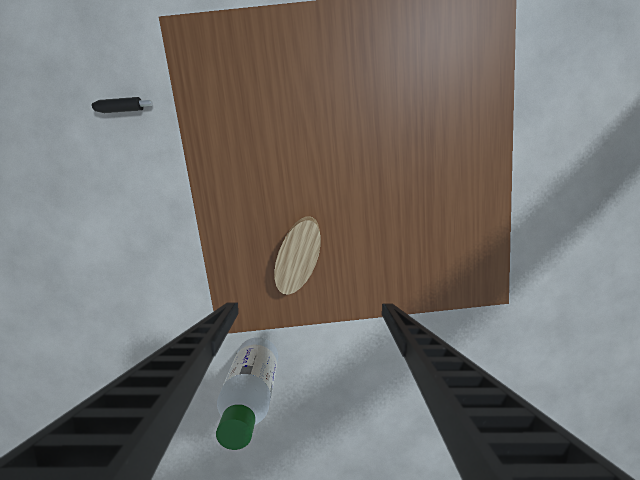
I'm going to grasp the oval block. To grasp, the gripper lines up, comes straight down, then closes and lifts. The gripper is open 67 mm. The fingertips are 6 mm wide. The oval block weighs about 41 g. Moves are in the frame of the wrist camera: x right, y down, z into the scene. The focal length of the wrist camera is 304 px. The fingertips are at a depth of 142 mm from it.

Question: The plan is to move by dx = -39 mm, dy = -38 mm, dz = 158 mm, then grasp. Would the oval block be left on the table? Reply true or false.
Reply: true

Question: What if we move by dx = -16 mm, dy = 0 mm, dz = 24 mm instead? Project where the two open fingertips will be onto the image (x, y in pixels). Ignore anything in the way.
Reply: (220, 298) and (344, 299)

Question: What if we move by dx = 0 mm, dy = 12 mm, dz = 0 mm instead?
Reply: (238, 333) and (381, 334)

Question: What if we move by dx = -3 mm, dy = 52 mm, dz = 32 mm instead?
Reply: (248, 386) and (365, 386)

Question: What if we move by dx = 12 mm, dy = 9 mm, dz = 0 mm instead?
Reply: (264, 326) and (407, 327)
